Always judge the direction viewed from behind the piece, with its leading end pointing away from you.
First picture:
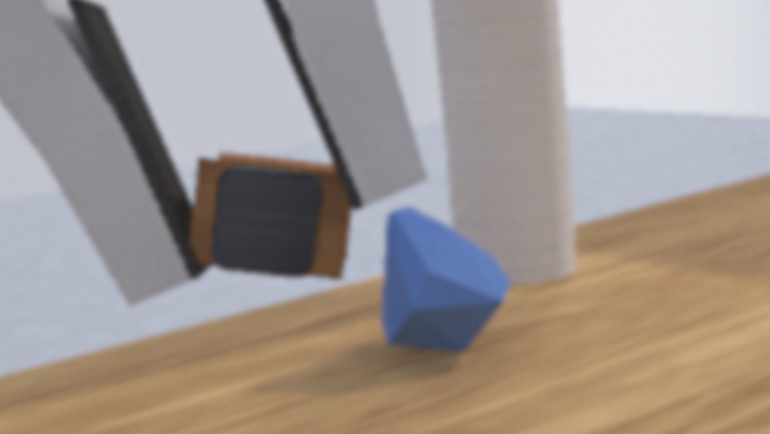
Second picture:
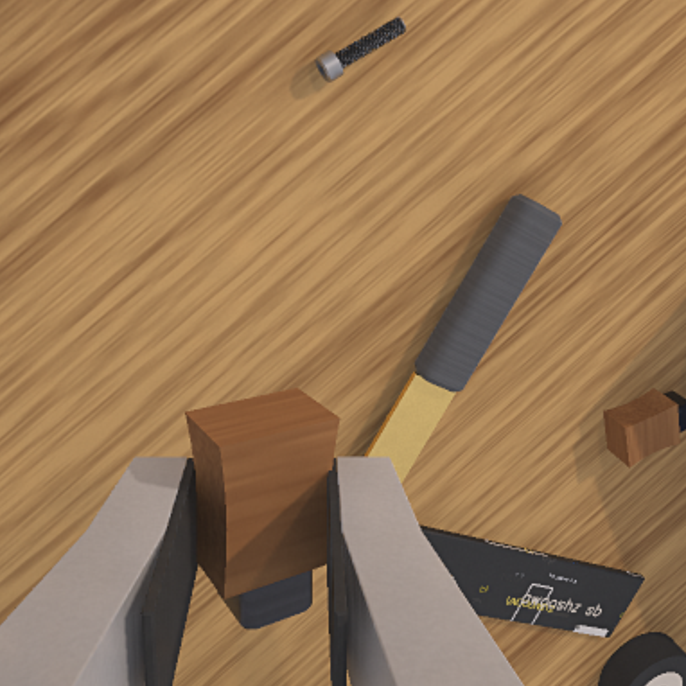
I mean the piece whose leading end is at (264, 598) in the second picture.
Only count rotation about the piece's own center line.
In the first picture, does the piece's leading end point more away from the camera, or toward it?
Toward
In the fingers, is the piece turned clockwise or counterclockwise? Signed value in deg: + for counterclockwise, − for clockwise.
29
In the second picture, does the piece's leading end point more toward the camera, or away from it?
Away
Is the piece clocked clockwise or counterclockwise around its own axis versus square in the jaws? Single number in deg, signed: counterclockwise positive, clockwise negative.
29
